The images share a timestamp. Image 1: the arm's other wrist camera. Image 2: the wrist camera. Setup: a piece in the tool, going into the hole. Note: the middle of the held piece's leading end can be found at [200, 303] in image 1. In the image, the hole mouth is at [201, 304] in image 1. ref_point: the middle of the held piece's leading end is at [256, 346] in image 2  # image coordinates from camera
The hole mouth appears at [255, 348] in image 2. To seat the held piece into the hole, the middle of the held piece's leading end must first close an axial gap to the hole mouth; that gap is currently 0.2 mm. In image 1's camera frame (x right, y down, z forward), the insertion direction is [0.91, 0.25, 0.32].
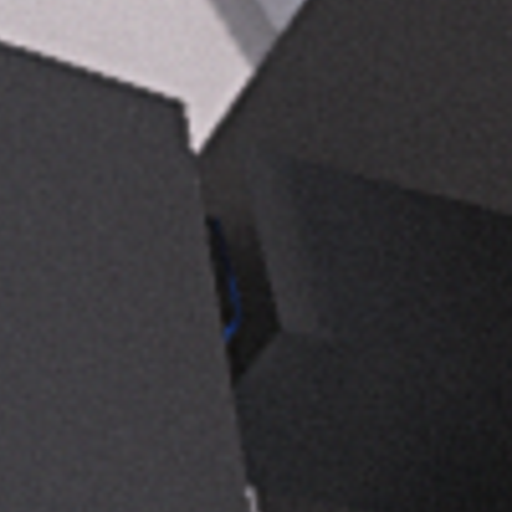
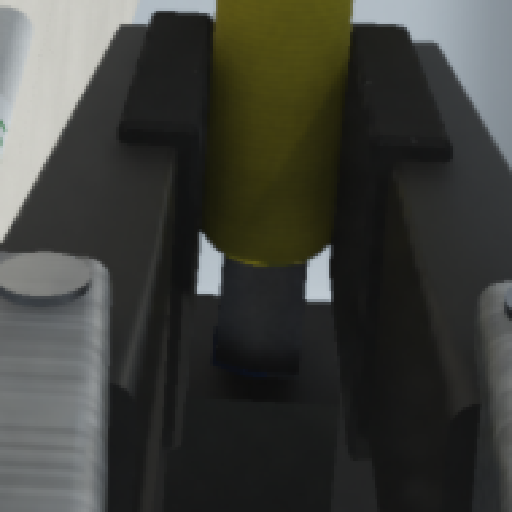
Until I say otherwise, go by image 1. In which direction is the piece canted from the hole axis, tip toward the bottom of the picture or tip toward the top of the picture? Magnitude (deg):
0°
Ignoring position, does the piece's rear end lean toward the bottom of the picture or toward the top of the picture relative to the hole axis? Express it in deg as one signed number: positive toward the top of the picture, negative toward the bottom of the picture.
0
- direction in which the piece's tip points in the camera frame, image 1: [0.91, 0.25, 0.32]
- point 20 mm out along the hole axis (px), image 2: [269, 141]
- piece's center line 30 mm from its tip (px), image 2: [281, 30]
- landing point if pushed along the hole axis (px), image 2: [256, 348]
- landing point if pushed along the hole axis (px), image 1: [202, 303]
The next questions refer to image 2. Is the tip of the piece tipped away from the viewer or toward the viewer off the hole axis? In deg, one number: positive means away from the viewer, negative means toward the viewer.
0
